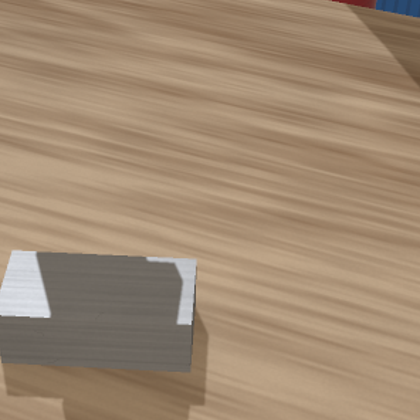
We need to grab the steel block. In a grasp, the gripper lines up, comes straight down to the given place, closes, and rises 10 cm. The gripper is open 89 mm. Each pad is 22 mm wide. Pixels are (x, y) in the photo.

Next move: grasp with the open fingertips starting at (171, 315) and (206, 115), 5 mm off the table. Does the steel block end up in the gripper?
No
